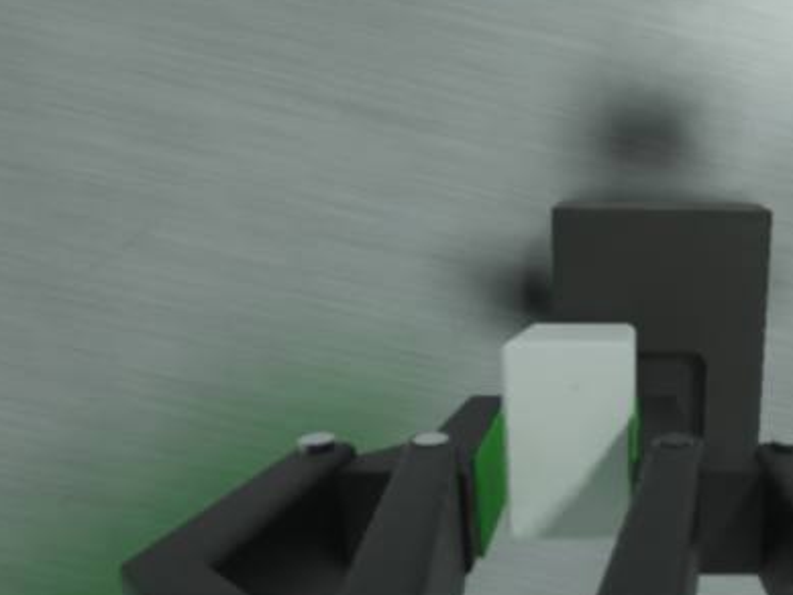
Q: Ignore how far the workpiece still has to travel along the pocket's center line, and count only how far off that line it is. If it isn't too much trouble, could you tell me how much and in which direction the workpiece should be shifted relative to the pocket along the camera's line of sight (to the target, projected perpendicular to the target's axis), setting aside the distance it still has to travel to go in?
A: 5 mm away from the camera

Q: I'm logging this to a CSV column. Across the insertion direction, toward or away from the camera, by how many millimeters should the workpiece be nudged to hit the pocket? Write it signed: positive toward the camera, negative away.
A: -5

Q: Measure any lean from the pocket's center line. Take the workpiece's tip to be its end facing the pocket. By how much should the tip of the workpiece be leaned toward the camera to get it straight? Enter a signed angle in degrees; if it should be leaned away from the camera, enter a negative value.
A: 7°

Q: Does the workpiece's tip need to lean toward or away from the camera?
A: It needs to lean toward the camera.

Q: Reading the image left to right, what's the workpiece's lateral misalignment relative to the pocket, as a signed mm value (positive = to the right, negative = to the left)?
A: -13 mm
